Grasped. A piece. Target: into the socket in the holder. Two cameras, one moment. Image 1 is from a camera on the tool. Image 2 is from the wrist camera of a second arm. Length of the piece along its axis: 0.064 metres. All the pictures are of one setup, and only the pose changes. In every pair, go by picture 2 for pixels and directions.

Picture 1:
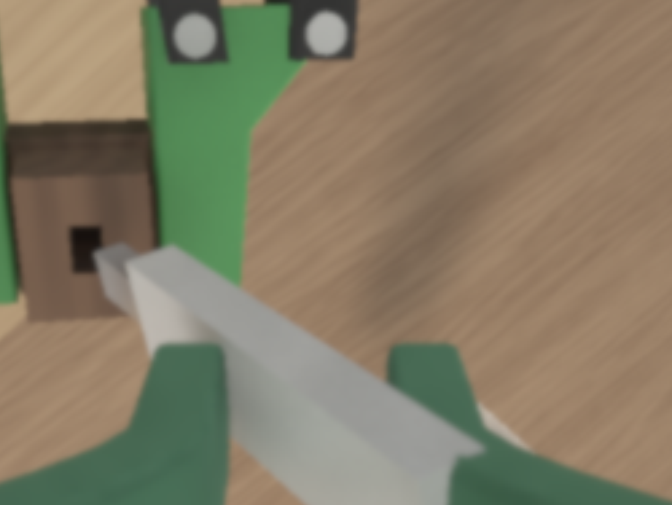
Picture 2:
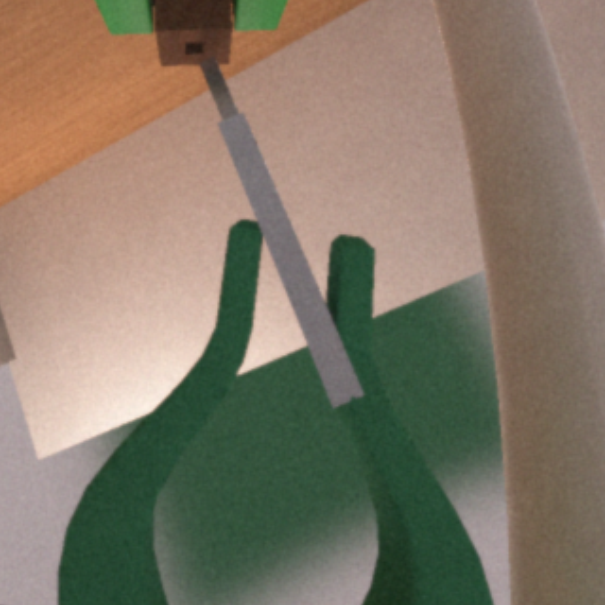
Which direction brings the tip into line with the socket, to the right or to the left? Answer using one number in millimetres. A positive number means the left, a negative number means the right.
+2.8
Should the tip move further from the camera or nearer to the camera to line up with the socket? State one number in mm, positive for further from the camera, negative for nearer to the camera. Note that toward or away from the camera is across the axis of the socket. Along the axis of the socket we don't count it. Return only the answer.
-1.6
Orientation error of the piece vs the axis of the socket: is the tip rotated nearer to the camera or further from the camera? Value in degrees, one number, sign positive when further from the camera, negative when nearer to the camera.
-1.5
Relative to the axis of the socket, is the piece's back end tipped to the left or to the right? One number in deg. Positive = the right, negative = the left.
+18.9
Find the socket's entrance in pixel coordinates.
(194,48)
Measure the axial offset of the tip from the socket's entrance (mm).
2.7

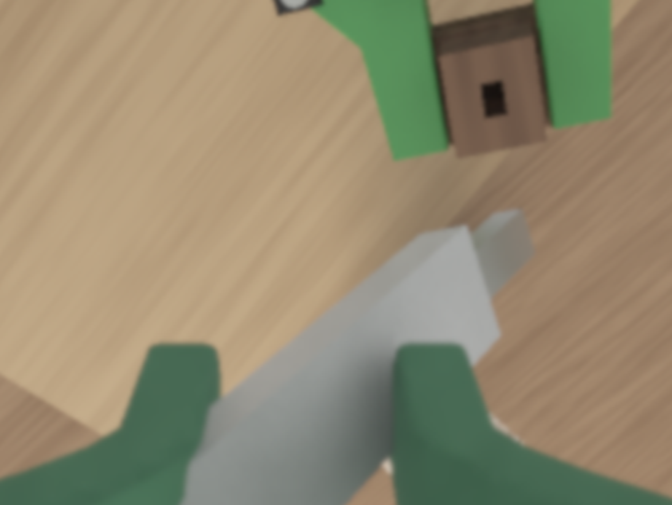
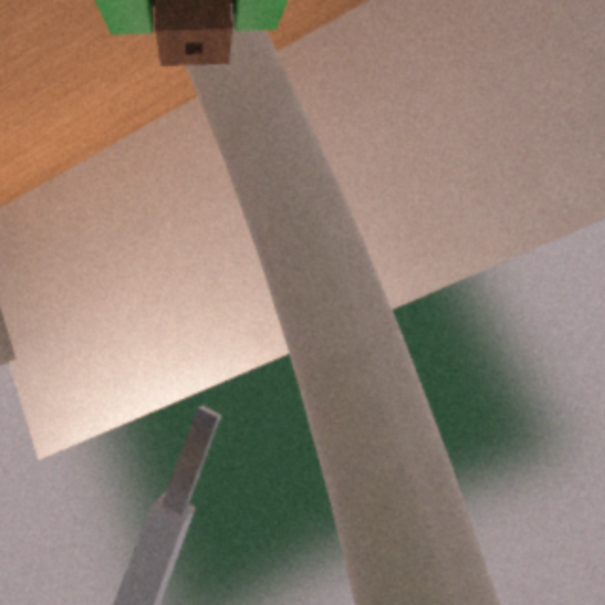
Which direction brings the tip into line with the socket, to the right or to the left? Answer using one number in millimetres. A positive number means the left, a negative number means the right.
+0.6
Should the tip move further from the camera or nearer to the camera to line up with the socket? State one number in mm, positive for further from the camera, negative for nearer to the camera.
-1.5
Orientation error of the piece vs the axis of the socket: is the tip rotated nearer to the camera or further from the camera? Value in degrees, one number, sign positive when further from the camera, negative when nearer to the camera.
-0.9
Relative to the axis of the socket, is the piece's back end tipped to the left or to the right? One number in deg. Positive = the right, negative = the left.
-25.4
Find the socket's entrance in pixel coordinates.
(194,48)
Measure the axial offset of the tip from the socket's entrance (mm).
64.3

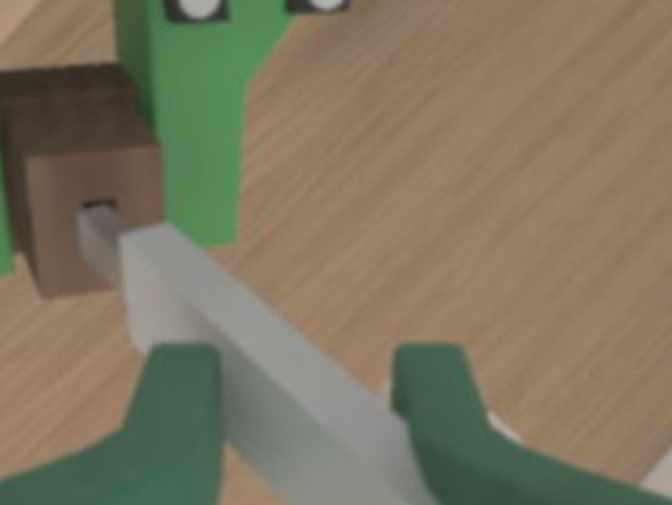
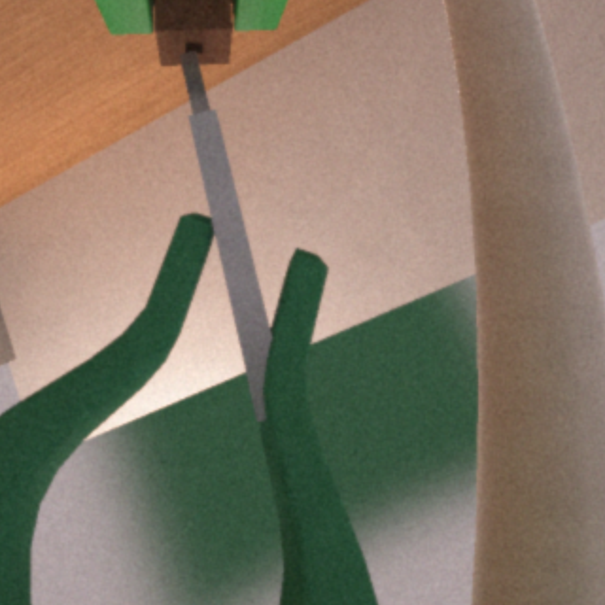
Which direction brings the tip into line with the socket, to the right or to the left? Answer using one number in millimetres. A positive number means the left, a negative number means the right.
-1.3
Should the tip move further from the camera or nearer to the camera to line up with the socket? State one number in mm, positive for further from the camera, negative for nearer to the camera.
+0.5
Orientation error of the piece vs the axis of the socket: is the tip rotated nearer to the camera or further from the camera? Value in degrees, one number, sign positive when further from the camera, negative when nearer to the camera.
-0.8
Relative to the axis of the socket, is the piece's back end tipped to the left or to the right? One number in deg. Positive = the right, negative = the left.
+10.7
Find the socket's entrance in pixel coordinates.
(194,48)
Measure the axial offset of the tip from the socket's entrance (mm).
2.2

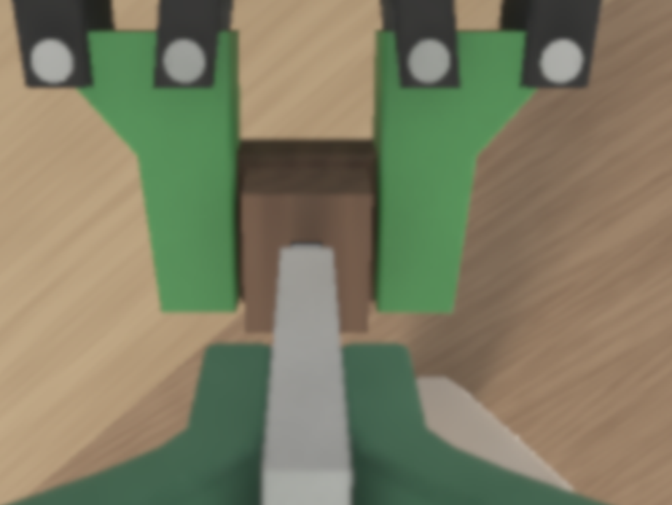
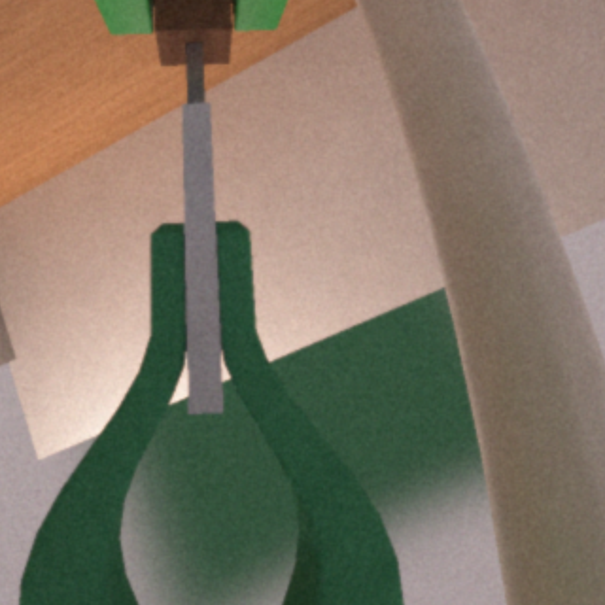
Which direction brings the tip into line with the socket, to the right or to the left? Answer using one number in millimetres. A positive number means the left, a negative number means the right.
0.0
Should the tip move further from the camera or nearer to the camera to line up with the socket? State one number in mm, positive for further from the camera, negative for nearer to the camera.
0.0
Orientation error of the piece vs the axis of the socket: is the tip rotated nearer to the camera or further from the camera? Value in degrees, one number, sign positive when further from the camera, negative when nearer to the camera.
0.0
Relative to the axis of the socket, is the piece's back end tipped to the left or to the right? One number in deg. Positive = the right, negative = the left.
0.0
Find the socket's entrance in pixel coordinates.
(194,48)
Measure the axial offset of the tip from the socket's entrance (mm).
0.1

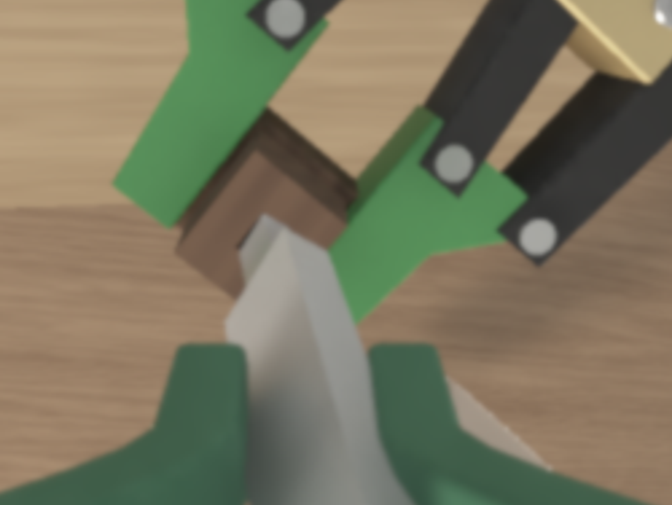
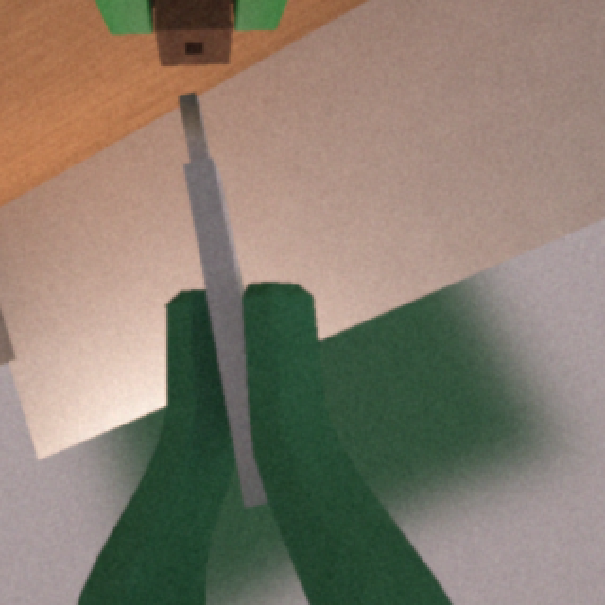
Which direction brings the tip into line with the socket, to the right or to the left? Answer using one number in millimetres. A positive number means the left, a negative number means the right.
-1.4
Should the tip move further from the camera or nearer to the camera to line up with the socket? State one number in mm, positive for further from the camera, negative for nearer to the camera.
+3.1
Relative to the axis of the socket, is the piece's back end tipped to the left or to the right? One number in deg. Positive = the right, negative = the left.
+8.8
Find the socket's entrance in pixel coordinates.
(194,48)
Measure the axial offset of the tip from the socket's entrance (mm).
11.9

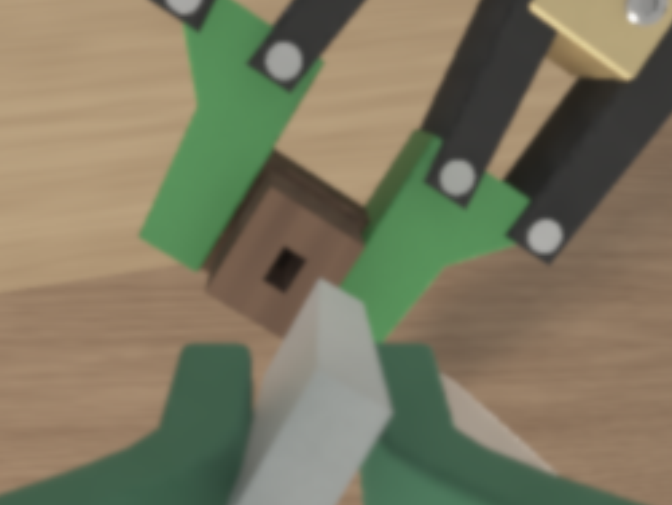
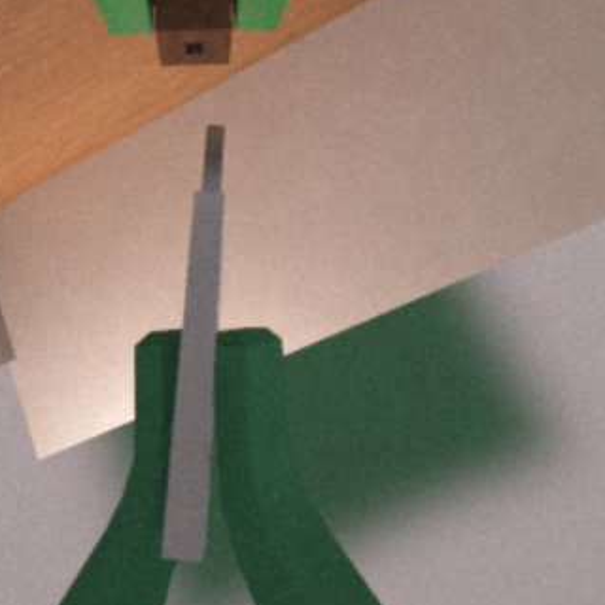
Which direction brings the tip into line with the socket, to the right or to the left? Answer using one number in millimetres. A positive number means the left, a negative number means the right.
+3.7
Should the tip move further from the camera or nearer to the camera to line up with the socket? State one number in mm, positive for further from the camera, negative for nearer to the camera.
+0.3
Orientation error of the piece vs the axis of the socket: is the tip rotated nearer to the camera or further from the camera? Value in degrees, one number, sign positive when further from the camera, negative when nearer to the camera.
+5.2
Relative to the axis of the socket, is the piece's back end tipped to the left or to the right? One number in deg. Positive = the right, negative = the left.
-6.4
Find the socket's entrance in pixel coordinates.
(194,48)
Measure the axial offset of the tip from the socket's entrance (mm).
17.6
